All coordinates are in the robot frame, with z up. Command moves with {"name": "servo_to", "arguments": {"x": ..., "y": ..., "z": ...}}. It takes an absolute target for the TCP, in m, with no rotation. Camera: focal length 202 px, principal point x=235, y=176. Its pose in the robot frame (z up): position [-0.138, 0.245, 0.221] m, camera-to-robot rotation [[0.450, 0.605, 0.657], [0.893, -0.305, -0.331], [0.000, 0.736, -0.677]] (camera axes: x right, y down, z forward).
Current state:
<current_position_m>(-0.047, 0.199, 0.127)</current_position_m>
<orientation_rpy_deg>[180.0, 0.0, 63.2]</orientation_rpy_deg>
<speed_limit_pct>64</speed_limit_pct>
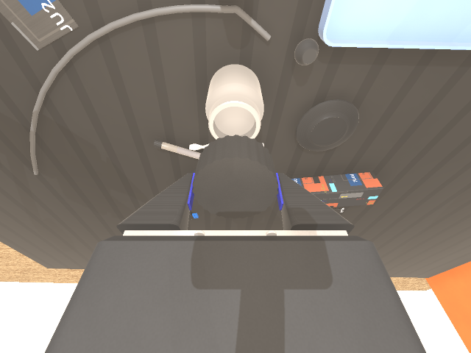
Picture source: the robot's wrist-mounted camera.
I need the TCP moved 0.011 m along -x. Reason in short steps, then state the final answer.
Now at (-0.047, 0.199, 0.127)
Move by (-0.011, 0.000, 0.000)
x: -0.047 - 0.011 = -0.058
y: 0.199 + 0.000 = 0.199
z: 0.127 + 0.000 = 0.127
Final answer: {"name": "servo_to", "arguments": {"x": -0.058, "y": 0.199, "z": 0.127}}

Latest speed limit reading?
64%

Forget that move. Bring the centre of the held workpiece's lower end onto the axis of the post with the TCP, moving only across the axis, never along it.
{"name": "servo_to", "arguments": {"x": -0.049, "y": 0.199, "z": 0.127}}
